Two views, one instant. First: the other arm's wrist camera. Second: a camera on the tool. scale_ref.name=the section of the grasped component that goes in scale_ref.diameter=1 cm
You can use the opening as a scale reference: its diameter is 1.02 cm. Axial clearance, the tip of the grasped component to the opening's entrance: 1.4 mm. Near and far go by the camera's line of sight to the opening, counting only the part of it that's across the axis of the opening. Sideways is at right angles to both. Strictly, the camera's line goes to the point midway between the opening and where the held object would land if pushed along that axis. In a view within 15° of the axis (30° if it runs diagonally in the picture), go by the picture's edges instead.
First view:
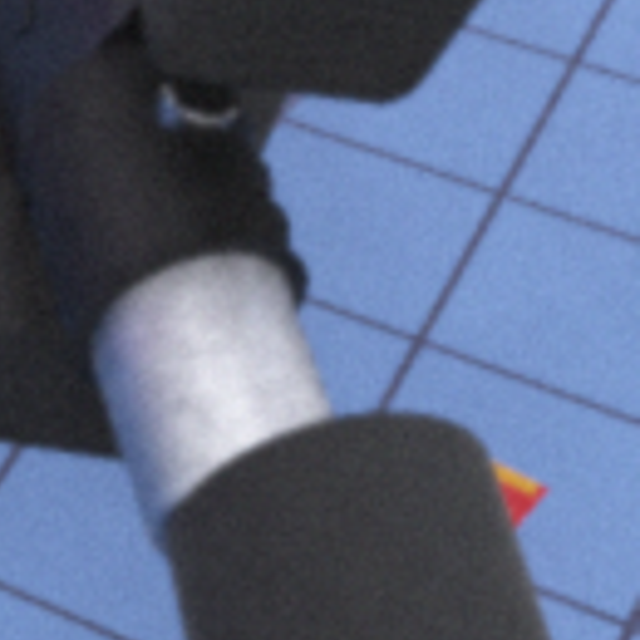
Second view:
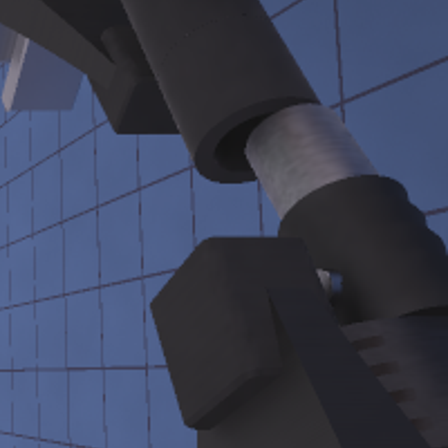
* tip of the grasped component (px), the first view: (251, 515)
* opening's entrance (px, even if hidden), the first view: (322, 512)
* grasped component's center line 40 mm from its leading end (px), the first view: (88, 22)
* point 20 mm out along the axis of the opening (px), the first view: (252, 255)
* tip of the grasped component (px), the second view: (290, 136)
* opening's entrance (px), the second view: (259, 142)
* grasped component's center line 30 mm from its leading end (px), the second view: (410, 329)
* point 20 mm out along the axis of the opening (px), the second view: (326, 271)
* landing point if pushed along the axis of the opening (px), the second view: (286, 128)
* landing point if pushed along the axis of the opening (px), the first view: (256, 533)
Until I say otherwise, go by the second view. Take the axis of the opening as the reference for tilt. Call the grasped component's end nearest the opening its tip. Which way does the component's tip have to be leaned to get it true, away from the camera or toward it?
Toward
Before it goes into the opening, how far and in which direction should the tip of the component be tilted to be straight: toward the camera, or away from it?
6° toward the camera
